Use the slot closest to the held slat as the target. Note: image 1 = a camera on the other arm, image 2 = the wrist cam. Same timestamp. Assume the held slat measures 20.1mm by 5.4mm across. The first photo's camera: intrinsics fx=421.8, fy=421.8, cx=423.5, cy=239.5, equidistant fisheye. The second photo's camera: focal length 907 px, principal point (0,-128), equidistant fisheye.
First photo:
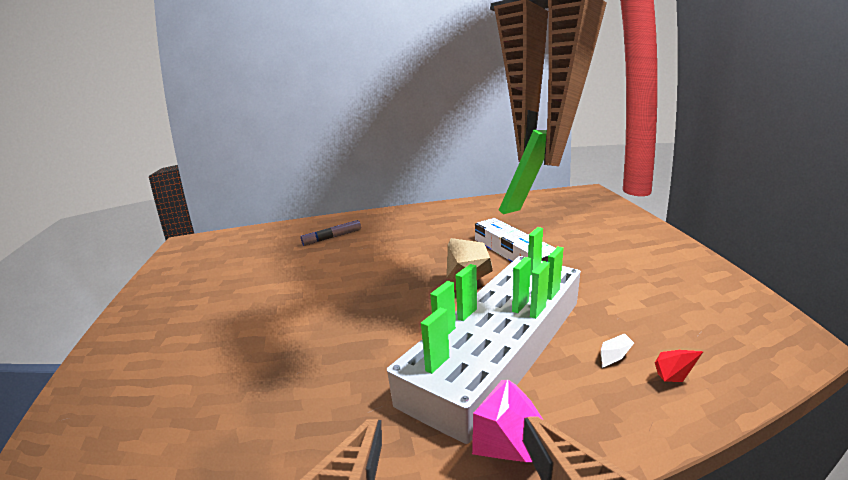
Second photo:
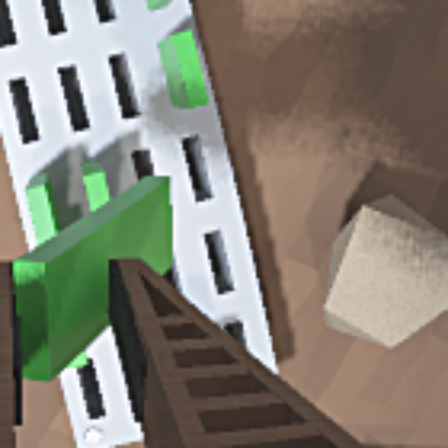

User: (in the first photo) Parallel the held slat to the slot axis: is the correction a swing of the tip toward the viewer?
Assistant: yes
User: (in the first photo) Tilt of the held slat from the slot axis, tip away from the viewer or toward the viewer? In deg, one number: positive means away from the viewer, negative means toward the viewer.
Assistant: +10
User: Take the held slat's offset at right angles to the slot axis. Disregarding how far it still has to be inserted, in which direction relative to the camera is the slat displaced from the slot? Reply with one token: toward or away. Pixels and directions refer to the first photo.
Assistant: toward
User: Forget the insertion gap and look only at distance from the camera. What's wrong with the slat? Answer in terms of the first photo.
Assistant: Too close to the camera.
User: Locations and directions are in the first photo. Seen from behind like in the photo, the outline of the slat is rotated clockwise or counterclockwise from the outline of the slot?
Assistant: clockwise
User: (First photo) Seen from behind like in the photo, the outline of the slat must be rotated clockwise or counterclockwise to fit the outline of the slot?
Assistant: counterclockwise
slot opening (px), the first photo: (503,301)
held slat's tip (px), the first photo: (509,210)
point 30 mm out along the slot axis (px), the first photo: (504,268)
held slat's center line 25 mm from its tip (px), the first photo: (522,181)
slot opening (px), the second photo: (147,182)
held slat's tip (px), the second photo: (160,220)
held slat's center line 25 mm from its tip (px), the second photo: (121,252)
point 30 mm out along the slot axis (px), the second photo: (157,192)
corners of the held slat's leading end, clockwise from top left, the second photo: (147,175), (171,175), (172,264), (149,263)
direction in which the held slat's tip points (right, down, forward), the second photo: [0.46, 0.10, 0.88]
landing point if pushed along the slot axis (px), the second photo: (133,185)
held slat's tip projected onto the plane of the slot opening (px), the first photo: (508,302)
